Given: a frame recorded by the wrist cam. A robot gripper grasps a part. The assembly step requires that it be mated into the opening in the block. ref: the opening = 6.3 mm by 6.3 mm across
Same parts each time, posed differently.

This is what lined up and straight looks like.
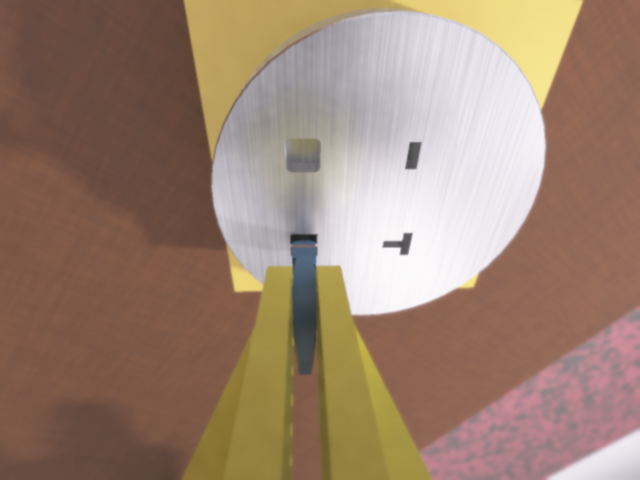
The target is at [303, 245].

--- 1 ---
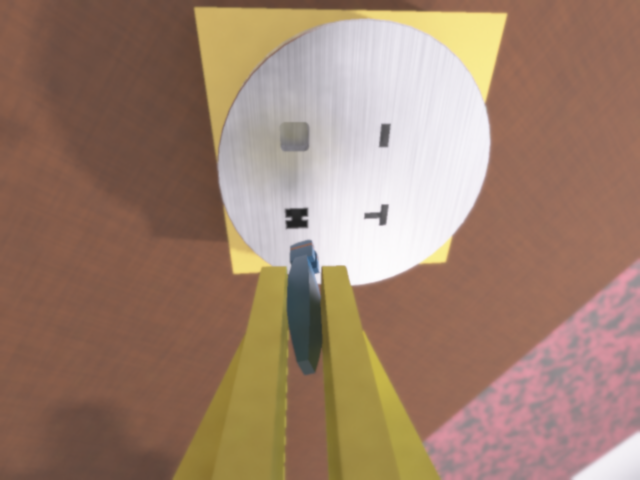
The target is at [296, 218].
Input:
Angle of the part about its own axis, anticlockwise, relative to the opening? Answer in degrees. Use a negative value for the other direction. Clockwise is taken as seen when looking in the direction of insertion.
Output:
17.8

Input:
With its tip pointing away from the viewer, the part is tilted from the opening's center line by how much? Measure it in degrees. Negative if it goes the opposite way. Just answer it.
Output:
-4.1

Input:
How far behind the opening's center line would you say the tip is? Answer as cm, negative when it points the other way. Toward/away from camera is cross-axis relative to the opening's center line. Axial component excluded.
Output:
-0.08

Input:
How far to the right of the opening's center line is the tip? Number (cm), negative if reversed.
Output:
0.12

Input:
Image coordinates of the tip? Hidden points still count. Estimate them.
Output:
[304, 245]

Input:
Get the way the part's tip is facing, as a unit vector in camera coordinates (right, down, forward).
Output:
[-0.04, -0.59, 0.81]

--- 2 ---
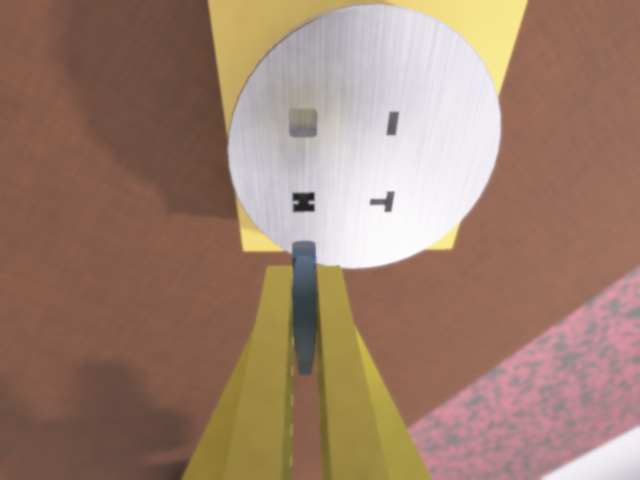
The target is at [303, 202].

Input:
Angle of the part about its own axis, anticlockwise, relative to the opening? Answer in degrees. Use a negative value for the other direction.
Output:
0.0

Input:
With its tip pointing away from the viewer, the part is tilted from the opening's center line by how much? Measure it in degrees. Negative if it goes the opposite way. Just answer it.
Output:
0.0

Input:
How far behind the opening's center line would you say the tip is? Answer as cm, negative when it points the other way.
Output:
0.03

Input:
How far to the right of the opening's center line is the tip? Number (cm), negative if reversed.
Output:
-0.01

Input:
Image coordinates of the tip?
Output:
[303, 245]

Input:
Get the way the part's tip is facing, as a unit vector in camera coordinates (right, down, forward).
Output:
[-0.04, -0.59, 0.81]

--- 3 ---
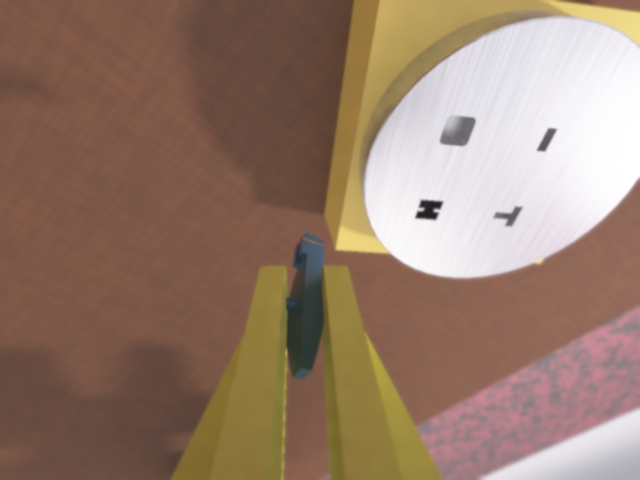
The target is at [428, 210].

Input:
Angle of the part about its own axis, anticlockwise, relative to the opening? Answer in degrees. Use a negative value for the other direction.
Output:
-19.2

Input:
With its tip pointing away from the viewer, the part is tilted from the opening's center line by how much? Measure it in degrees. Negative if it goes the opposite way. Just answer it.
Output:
-4.0

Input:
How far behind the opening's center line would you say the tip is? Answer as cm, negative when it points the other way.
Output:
-1.25

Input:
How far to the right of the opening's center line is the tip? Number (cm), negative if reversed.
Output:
-3.22

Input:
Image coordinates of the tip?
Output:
[309, 238]

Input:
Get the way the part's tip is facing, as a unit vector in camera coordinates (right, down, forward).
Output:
[0.02, -0.69, 0.72]

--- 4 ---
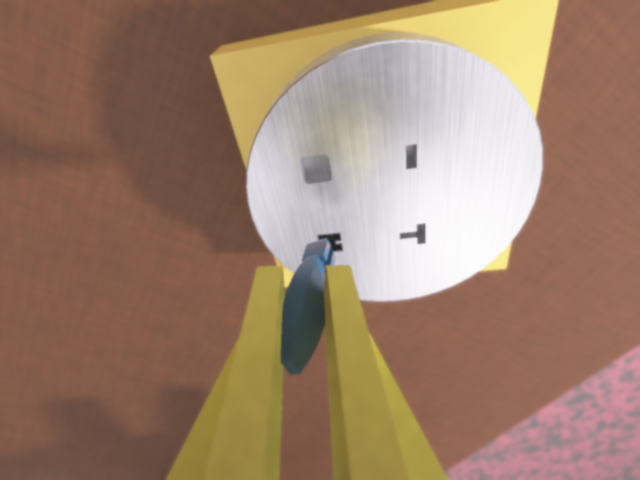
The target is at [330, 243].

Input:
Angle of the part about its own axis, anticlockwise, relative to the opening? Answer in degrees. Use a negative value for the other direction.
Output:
13.1

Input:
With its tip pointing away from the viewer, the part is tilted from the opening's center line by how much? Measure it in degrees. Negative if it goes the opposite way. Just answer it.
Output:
-1.1

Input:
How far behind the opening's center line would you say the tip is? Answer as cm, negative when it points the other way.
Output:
-0.86

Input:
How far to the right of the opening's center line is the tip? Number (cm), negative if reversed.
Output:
-0.19

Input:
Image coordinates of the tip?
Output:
[323, 244]

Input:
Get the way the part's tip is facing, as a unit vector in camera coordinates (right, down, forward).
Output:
[0.17, -0.60, 0.78]

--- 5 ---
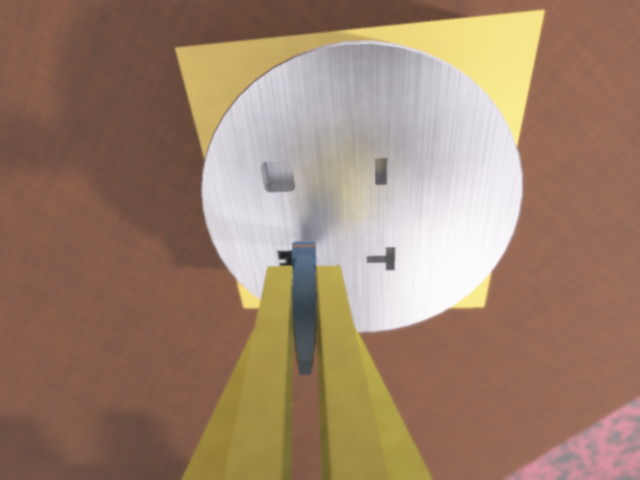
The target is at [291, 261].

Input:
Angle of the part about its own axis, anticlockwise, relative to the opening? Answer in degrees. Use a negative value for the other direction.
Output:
-6.2

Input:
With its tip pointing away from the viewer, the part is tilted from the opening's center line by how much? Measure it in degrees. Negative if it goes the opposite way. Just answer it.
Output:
-2.7

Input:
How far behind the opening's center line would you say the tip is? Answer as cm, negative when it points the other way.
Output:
-0.71

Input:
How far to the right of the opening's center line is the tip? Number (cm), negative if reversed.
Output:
0.21

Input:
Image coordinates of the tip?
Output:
[303, 245]

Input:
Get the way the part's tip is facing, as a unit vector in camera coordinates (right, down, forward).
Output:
[-0.04, -0.59, 0.81]

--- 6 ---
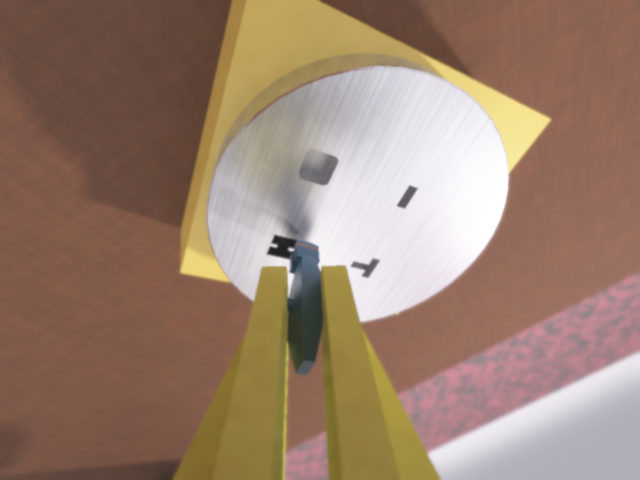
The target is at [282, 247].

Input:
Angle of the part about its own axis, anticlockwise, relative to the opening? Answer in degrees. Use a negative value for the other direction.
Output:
1.7

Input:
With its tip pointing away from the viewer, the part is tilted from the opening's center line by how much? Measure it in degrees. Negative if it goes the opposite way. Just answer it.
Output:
2.4

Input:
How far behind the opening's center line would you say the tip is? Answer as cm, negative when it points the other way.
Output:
-0.13

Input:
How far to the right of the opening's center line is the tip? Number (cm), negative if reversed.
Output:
0.53

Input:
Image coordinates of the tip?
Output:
[304, 245]

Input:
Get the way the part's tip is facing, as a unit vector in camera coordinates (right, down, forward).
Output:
[-0.04, -0.59, 0.81]

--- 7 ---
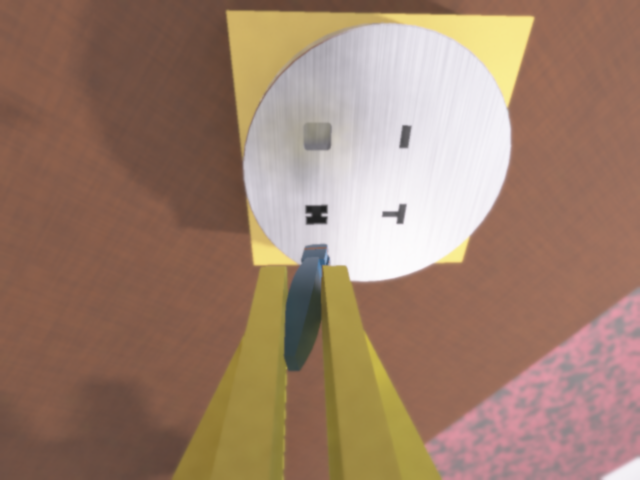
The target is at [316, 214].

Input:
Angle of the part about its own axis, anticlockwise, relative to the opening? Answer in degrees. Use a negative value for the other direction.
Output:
10.1

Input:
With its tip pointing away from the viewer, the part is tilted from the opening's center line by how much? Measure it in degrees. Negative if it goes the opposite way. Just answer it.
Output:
0.7

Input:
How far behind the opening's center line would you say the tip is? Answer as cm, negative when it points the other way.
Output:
-0.12

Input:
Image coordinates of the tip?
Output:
[319, 248]

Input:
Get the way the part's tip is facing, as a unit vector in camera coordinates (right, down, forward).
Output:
[0.13, -0.54, 0.83]
